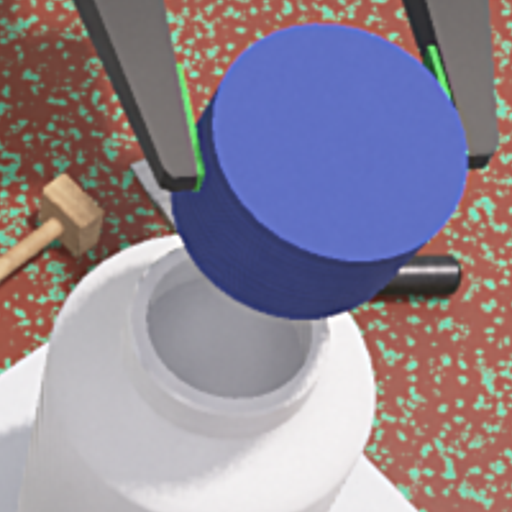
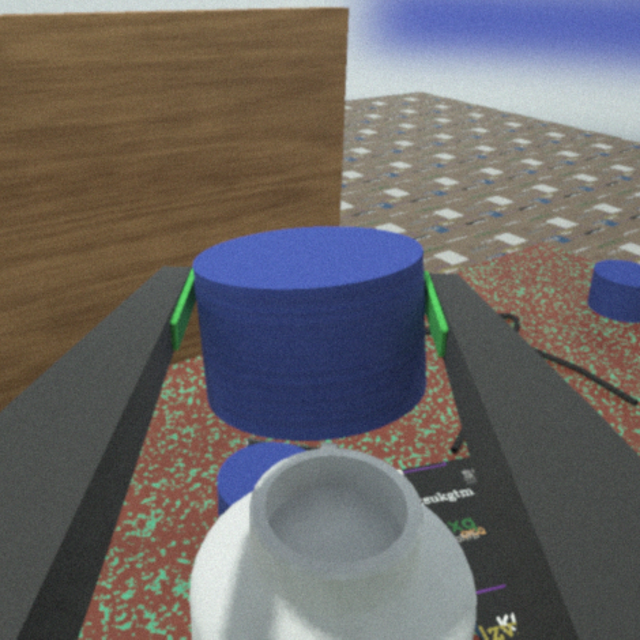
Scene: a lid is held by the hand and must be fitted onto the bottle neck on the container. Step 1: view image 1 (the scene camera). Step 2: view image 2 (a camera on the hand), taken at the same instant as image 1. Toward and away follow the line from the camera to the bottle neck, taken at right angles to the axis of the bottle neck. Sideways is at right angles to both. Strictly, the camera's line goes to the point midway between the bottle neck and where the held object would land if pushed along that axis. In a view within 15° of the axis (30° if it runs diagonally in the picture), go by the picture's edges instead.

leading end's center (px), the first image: (288, 206)
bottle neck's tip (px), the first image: (229, 323)
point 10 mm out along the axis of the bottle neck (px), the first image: (238, 297)
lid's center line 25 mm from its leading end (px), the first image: (338, 143)
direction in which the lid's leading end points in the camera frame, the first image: [-0.13, 0.38, 0.91]
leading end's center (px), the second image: (316, 384)
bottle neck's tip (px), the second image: (336, 504)
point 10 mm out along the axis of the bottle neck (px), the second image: (337, 467)
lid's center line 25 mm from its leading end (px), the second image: (308, 260)
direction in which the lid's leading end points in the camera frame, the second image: [0.06, 0.97, 0.24]
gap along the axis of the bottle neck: 34 mm
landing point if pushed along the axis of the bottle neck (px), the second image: (312, 517)
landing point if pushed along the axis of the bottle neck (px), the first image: (252, 302)
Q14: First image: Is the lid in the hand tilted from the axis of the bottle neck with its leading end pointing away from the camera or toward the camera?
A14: away
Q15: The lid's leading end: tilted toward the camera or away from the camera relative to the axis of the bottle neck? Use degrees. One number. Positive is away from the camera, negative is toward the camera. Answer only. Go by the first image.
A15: 5
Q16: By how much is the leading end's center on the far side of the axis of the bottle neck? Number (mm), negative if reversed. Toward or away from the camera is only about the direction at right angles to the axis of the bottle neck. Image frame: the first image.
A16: 6
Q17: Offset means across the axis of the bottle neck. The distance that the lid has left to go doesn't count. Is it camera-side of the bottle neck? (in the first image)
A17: No.
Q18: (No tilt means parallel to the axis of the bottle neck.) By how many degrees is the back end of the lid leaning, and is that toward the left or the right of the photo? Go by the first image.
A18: 9°, toward the right.
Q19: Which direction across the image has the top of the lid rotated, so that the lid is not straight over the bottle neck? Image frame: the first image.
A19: Right
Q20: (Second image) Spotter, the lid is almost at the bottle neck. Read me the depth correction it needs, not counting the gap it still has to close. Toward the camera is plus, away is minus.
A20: -4 mm
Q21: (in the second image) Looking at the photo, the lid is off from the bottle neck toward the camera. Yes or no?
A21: Yes
